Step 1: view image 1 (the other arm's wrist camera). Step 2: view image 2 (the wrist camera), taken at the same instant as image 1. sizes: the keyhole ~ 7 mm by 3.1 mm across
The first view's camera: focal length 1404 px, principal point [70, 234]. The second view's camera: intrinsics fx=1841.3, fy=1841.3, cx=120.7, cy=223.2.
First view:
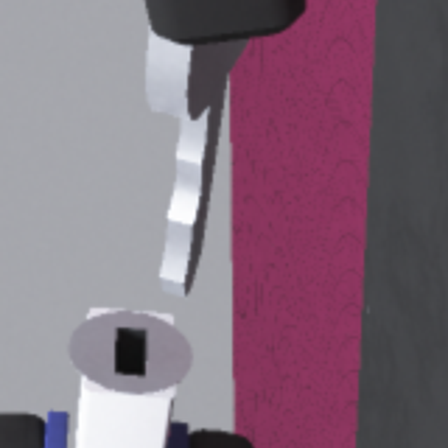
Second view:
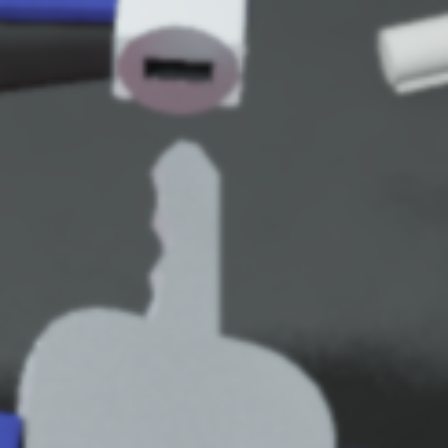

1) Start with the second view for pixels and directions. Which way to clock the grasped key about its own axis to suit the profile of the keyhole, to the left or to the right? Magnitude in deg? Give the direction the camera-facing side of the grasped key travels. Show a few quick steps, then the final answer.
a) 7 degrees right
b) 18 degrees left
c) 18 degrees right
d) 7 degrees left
Across its leading end, its midline runs from [175, 148] to [193, 153]
Matched to the keyhole, that would run from [174, 150] to [193, 151]
So it's rolled about 18° to the right
So: b
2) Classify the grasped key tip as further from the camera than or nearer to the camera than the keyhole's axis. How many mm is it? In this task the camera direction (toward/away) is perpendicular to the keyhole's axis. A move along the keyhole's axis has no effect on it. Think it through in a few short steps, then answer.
The second view: leading end at [184, 150], keyhole at [178, 70]
The first view: leading end at [177, 289], keyhole at [130, 351]
Let g be the gap along the axis, d the offset away from the second view's camera, and s the offset to the right in the second view
s ≈ 1.2 mm
In the second view it looks 7.8 mm out along the axis: 0.7 g + 0.72 d = 7.8
In the first view it looks 3.7 mm across the axis (right is positive): 1.0 d - 0.06 s = 3.7
Solving: g = 7.3 mm, d = 3.8 mm
So: 3.8 mm further
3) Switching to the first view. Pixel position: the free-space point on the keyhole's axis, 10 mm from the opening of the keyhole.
[140, 272]
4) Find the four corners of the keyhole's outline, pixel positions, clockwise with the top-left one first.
[116, 327], [146, 329], [146, 377], [114, 374]
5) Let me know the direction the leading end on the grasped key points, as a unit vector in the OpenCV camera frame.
[-0.07, 0.82, 0.57]
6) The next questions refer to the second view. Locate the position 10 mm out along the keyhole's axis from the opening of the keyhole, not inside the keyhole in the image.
[172, 142]
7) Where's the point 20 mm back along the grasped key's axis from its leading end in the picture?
[181, 309]
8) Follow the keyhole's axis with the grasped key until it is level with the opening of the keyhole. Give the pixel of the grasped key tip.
[188, 97]
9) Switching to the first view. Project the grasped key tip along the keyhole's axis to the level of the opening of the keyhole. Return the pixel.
[168, 346]
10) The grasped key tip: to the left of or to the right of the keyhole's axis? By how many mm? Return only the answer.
3.7 mm right
